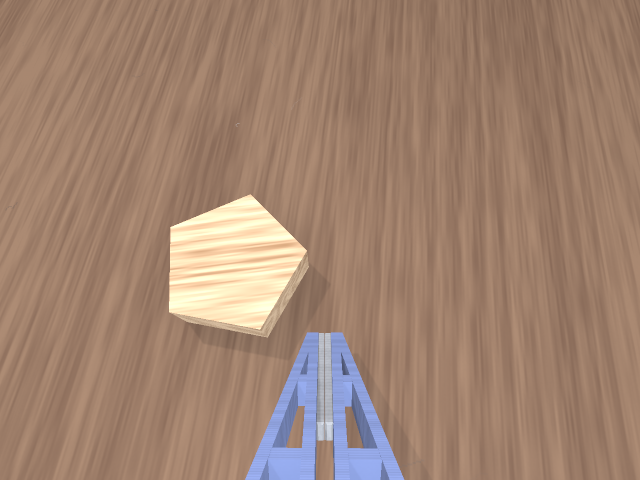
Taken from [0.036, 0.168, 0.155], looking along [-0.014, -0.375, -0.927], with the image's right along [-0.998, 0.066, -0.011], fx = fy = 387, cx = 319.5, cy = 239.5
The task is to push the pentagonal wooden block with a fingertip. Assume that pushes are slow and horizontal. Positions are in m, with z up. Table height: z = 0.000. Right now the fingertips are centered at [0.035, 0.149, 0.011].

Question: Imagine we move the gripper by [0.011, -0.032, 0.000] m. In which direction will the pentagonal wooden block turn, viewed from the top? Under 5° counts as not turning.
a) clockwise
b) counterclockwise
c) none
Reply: b
